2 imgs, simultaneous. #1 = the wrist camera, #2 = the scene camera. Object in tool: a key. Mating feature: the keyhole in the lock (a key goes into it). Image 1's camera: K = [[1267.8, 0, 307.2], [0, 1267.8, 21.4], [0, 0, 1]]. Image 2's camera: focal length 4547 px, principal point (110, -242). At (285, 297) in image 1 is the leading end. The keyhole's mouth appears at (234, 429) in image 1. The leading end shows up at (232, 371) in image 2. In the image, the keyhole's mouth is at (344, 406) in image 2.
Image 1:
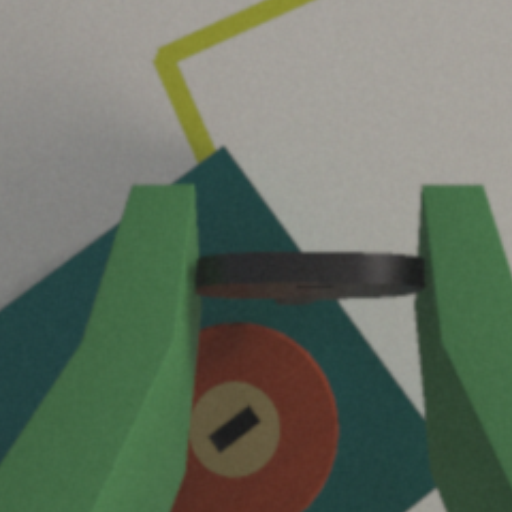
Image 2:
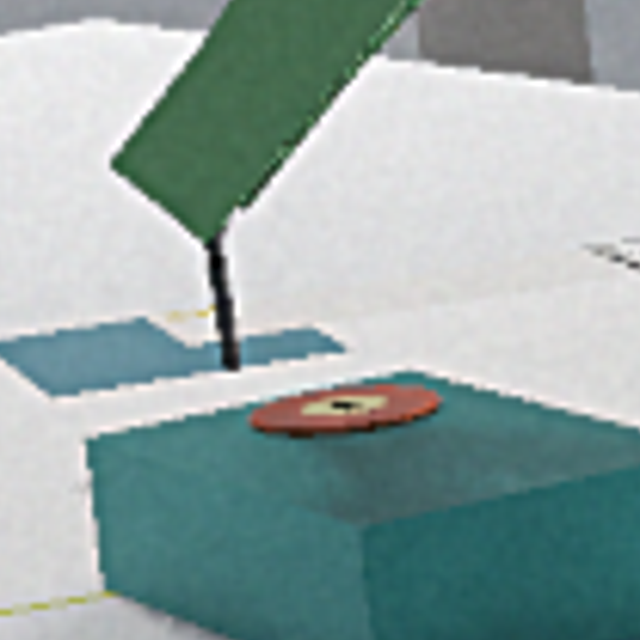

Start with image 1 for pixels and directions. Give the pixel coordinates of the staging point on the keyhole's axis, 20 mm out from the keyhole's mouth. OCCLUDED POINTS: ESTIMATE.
(221, 444)
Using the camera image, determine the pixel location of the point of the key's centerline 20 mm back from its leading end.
(298, 286)
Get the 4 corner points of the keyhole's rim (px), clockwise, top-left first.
(207, 436), (249, 404), (261, 421), (219, 454)
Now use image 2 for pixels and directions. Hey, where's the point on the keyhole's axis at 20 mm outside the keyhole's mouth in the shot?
(328, 271)
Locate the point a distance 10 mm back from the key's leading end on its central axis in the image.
(222, 304)
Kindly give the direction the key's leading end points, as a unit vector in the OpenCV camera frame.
[0.15, 0.99, -0.07]
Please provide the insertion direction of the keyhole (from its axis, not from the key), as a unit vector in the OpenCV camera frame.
[0.12, 0.99, 0.05]
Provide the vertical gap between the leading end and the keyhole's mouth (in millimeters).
4.9
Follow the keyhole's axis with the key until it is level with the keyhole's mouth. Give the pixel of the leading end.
(236, 404)
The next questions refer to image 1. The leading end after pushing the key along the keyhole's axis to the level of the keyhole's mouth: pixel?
(286, 297)
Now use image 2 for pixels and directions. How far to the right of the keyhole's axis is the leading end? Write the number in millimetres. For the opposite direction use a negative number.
-15.6
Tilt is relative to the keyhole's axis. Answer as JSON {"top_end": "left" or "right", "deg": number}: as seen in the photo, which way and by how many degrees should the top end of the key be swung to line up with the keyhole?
{"top_end": "right", "deg": 2}
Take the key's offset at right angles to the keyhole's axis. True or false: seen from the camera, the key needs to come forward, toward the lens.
True
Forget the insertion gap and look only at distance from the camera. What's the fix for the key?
Move it toward the camera.
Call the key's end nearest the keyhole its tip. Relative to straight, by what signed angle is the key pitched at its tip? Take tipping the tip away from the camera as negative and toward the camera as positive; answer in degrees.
+7°
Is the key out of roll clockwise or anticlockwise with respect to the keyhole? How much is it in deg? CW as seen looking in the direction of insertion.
37 degrees clockwise
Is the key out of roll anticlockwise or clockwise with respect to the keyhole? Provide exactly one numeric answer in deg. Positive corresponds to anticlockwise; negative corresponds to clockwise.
-37
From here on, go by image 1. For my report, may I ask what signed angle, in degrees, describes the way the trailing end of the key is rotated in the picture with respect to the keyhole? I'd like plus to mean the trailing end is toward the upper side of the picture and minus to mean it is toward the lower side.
+3°
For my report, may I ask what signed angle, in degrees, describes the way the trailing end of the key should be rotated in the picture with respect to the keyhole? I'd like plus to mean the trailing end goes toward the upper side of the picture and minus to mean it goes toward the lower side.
-3°
